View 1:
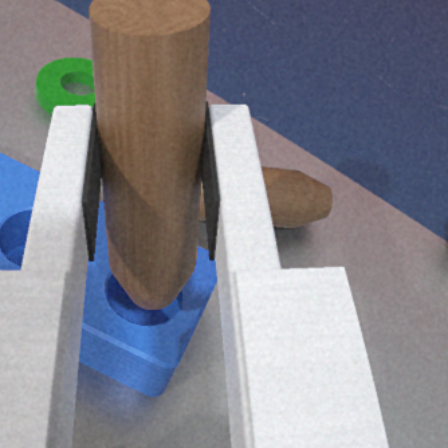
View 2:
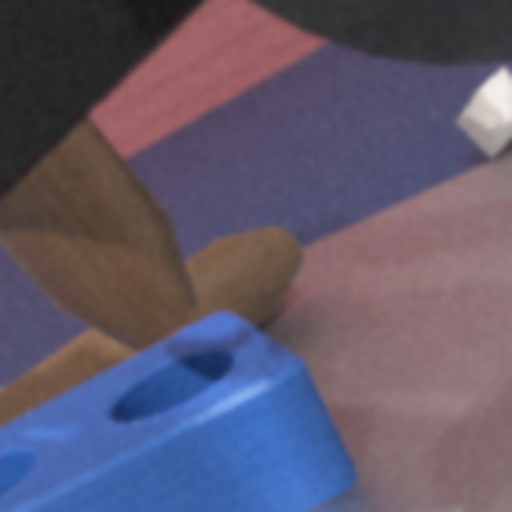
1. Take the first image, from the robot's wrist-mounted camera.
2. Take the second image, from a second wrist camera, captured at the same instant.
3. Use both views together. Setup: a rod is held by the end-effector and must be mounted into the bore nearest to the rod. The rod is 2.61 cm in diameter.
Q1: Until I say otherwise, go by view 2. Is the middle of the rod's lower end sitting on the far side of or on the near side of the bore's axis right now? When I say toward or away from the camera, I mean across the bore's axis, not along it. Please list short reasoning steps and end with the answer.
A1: View 2: tip at [163, 322], bore at [169, 383]
View 1: tip at [153, 290], bore at [145, 290]
Let g be the gap along the axis, d the offset away from view 2's camera, and s the offset to the right in view 2
s ≈ 4.3 mm
In view 2 it looks 10.5 mm out along the axis: 0.95 g + 0.32 d = 10.5
In view 1 it looks 0.8 mm out along the axis: 0.57 g + 0.8 d - 0.2 s = 0.8
Solving: g = 13.6 mm, d = -7.6 mm
Answer: near side

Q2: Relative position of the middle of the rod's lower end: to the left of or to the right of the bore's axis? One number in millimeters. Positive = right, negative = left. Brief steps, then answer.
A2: Tip at [163, 322], bore at [169, 383]
Gap along the axis ≈ 13.6 mm
Pushed straight in, it lands at [195, 384]
Its miss has a component of 22.8 px right
Scale that way ≈ 5.32 px/mm
Offset = 22.8 / 5.32 = 4.3 mm
Answer: +4.3
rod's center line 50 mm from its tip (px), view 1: [151, 171]
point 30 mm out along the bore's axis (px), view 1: [162, 237]
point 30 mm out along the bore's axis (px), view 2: [99, 250]
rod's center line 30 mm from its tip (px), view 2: [60, 200]
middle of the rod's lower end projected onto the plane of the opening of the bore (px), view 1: [145, 312]

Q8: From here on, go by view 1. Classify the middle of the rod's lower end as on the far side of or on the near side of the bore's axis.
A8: near side

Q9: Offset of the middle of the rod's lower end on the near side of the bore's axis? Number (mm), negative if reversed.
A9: +8.4
